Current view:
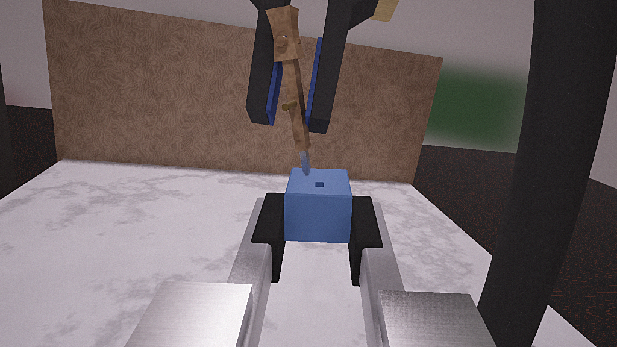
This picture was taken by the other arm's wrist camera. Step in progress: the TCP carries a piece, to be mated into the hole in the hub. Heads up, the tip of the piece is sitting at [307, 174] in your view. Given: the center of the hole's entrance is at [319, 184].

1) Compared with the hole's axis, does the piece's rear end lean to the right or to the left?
Left
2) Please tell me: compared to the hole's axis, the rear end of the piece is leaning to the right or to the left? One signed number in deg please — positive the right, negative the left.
-10
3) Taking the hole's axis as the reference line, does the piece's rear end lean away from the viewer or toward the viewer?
Away
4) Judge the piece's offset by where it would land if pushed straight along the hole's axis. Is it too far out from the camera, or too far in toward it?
Too far out from the camera, 6.6 mm.
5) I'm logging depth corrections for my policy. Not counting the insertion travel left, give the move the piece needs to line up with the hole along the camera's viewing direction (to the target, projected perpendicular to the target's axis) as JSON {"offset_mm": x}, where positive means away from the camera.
{"offset_mm": -6.6}
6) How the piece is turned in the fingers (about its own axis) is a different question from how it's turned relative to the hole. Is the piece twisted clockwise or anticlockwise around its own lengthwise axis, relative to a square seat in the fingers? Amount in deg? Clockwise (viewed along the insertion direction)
Can't tell exactly from this view: somewhere between 20° clockwise and 22° anticlockwise. A closer look or another angle would help.
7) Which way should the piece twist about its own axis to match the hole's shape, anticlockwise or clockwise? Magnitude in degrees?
Unclear from this view: probably between 18° clockwise and 24° anticlockwise. I'd look again from closer, or from another side.
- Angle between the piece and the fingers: 31°
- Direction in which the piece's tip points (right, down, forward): [0.14, 0.95, 0.28]
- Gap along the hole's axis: 0.0008 m
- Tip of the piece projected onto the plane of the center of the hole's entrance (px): [307, 177]
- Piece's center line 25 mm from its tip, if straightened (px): [309, 100]
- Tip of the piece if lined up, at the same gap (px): [319, 182]
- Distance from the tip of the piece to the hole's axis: 0.0077 m
